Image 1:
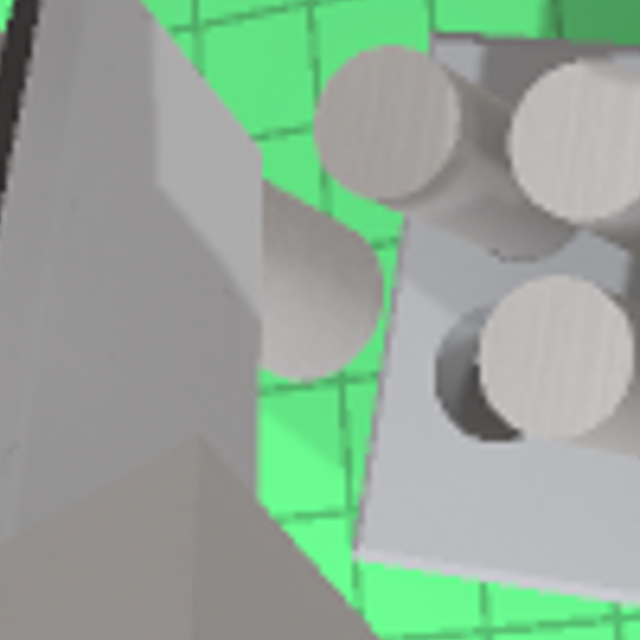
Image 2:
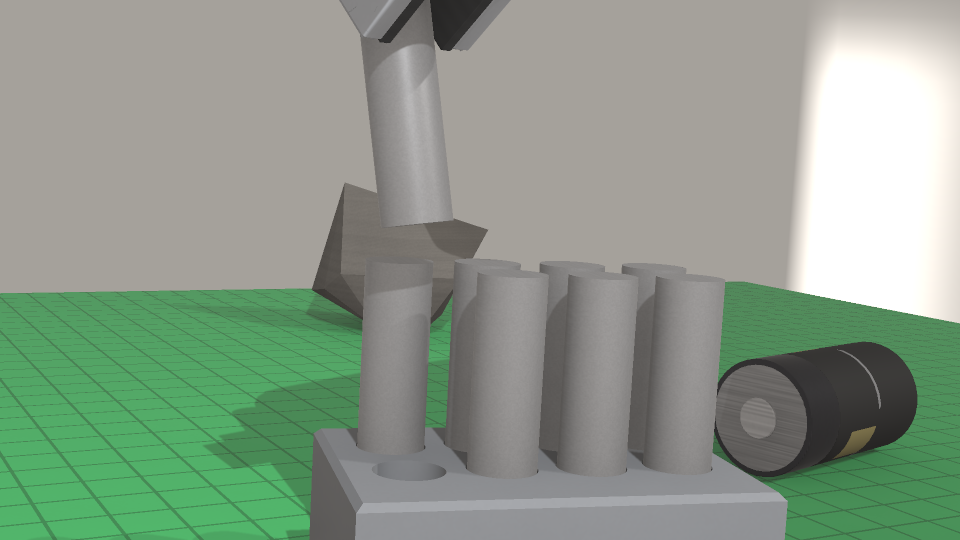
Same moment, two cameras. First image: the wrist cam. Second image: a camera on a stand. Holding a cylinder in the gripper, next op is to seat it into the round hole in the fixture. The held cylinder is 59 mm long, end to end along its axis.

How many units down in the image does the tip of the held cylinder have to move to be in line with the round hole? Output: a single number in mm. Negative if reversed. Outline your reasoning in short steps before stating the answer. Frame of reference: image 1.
Leading end at [311, 300], round hole at [499, 372]
Gap along the axis ≈ 42.7 mm
Pushed straight in, it lands at [498, 356]
Its miss has a component of 15.1 px up in the image
Scale that way ≈ 10.88 px/mm
Offset = 15.1 / 10.88 = 1.4 mm
So: 1.4
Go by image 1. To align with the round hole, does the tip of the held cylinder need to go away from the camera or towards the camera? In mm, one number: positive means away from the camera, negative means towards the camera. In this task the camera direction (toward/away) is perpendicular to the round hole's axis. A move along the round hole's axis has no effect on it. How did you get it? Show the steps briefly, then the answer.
Image 1: leading end at [311, 300], round hole at [499, 372]
Image 2: leading end at [417, 224], round hole at [409, 470]
Let g be the gap along the axis, d the offset away from image 1's camera, and s the offset downward in image 1
s ≈ -1.4 mm
In image 1 it looks 15.1 mm out along the axis: 0.34 g + 0.94 d + 0.01 s = 15.1
In image 2 it looks 41.5 mm out along the axis: 0.96 g - 0.02 d - 0.27 s = 41.5
Solving: g = 42.8 mm, d = 0.6 mm
So: -0.6
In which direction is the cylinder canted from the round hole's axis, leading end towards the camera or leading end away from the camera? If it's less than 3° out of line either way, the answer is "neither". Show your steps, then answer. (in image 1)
If it were straight, the cylinder would be seen about 25° from end-on
It's seen about 34° from end-on
Its tail end leans 34 - 25 = 9° away from the camera, so its leading end points towards the camera
So: towards
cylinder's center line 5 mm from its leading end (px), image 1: [278, 283]
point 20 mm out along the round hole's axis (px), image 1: [421, 350]
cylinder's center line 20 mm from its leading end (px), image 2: [404, 107]
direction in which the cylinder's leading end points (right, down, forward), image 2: [0.11, 0.99, 0.02]
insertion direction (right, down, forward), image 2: [-0.05, 0.99, 0.10]
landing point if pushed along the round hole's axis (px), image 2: [405, 468]
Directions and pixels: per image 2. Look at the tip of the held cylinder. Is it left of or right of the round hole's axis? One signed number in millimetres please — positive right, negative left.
-0.7
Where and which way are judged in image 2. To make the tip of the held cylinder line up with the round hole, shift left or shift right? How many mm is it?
right, 0.7 mm
